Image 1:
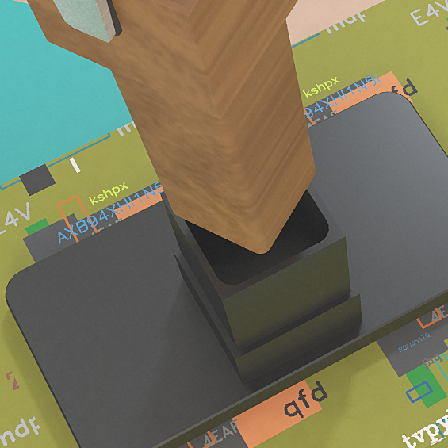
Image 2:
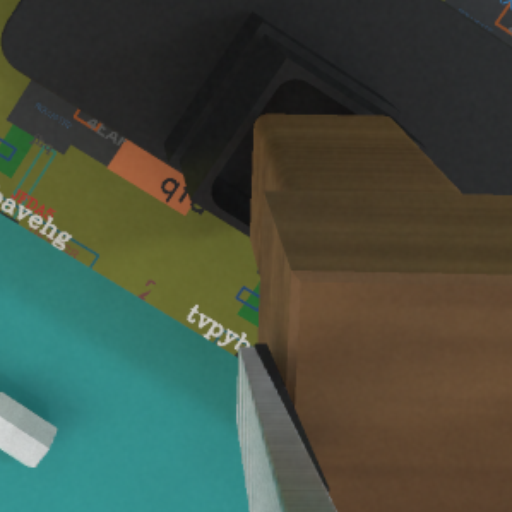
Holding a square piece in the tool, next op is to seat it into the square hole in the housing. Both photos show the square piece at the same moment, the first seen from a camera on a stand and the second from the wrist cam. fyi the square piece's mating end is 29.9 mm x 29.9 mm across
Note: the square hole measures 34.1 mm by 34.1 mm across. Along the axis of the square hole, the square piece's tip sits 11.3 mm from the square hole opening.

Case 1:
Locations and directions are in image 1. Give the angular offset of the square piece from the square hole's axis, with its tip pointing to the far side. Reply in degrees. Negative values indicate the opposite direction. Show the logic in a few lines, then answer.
Tip at (244, 190)
50 mm back along its center line: (214, 93)
If it were straight, that would be at (220, 87)
The difference has a component of 4.5 px to the near side
At about 3.58 px/mm, that's 4.5 / 3.58 = 1.3 mm
Its back end leans asin(1.3 / 50) = 1° that way, so its tip points to the far side
=> 1

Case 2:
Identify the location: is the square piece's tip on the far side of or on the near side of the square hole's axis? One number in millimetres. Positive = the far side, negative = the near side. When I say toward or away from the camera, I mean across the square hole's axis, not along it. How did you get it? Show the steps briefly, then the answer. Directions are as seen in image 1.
Image 1: tip at (244, 190), square hole at (251, 214)
Image 2: tip at (321, 182), square hole at (308, 175)
Let g be the gap along the axis, d the offset away from image 1's camera, and s the offset to the right in image 1
s ≈ -0.4 mm
In image 1 it looks 6.7 mm out along the axis: 0.48 g + 0.88 d = 6.7
In image 2 it looks 1.4 mm across the axis (right is positive): 0.99 d + 0.13 s = 1.4
Solving: g = 11.3 mm, d = 1.5 mm
=> 1.5

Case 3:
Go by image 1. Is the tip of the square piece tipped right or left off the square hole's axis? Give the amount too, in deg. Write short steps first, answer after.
Tip at (244, 190)
50 mm back along its center line: (214, 93)
If it were straight, that would be at (220, 87)
The difference has a component of 7.4 px left
At about 4.28 px/mm, that's 7.4 / 4.28 = 1.7 mm
Its back end leans asin(1.7 / 50) = 2° that way, so its tip points right
=> 2° right

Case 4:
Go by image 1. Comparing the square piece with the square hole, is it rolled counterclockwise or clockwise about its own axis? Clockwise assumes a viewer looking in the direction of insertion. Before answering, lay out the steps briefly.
Across its tip, its midline runs from (218, 232) to (270, 149)
Matched to the square hole, that would run from (198, 215) to (290, 167)
So it's rolled about 32° counterclockwise
=> Counterclockwise
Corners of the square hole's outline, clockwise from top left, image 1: (169, 195), (277, 142), (335, 234), (225, 291)
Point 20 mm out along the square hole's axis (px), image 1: (243, 179)
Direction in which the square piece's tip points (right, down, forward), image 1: [0.04, 0.38, 0.93]
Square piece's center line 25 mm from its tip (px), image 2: (339, 215)
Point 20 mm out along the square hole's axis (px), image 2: (325, 199)
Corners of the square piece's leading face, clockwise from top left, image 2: (258, 117), (391, 119), (384, 246), (253, 244)
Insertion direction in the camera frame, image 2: [-0.01, -0.22, 0.97]
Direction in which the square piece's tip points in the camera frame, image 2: [0.03, -0.22, 0.98]
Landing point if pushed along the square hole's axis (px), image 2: (312, 169)
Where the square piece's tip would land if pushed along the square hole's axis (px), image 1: (249, 210)

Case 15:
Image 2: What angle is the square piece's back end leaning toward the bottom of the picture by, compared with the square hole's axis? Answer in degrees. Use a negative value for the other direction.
-1
